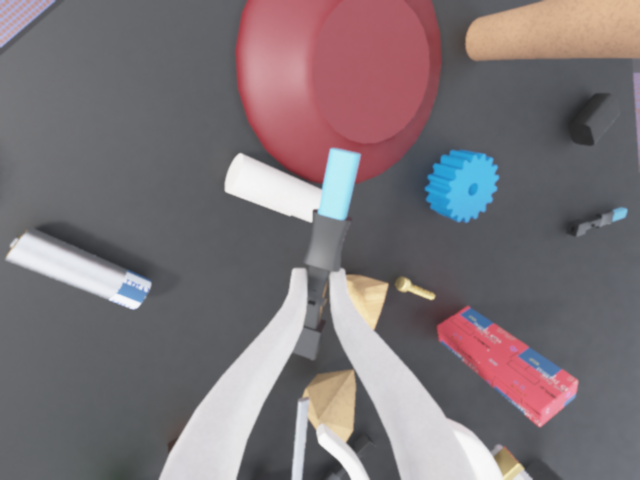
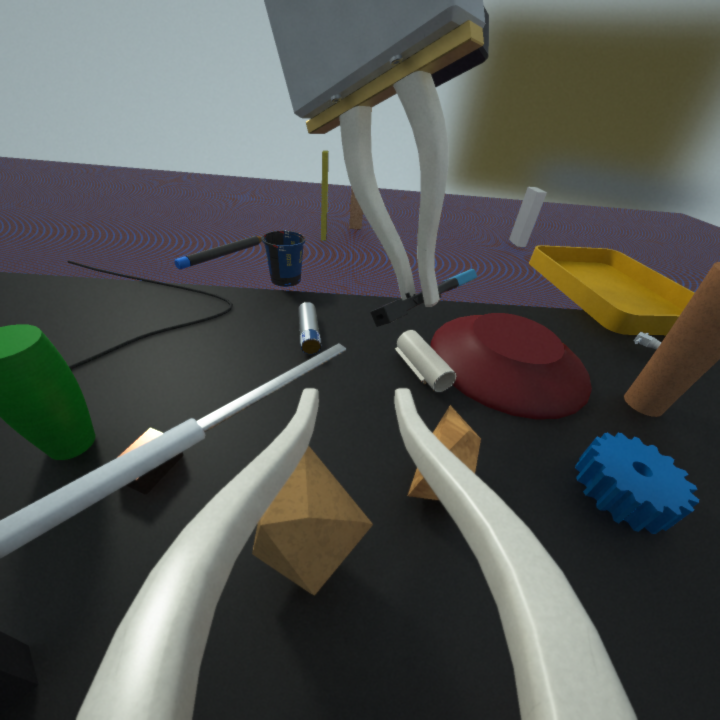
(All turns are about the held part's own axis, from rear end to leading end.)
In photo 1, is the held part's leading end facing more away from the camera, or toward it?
away

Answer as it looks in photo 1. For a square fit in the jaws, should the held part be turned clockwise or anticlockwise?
anticlockwise

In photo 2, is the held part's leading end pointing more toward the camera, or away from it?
toward
